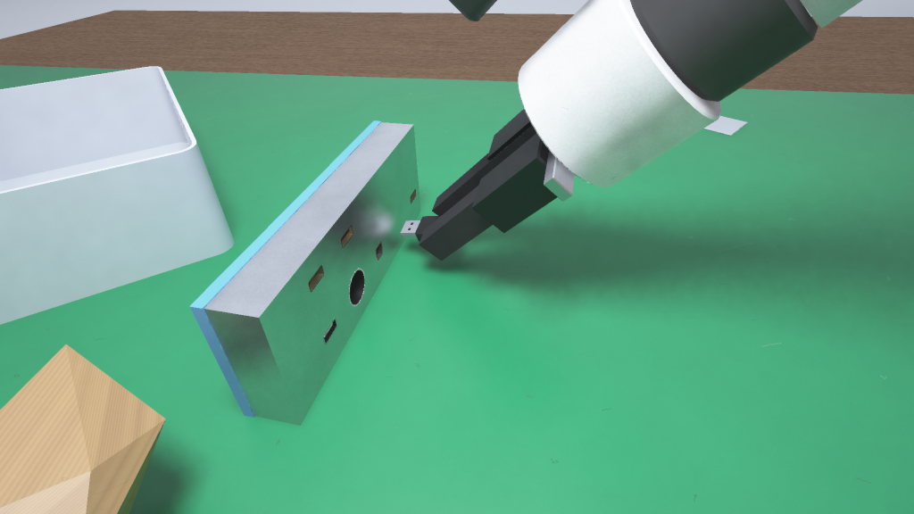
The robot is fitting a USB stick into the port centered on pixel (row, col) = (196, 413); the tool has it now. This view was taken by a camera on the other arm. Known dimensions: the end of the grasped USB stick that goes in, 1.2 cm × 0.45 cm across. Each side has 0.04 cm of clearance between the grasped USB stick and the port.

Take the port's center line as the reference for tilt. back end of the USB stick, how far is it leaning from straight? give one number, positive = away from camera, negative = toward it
-9°
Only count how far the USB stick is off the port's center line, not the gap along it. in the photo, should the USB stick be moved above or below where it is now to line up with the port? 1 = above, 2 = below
1
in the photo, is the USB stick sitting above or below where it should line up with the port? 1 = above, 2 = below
2
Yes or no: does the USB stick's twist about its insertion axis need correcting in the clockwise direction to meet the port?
Yes
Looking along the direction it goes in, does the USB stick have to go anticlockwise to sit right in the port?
No
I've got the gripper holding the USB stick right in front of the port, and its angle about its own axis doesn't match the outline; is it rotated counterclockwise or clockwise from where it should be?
It's rotated 10° counterclockwise from where it should be.
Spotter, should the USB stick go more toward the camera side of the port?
No
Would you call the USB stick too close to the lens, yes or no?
Yes
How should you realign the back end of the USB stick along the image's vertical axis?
Tilt it down
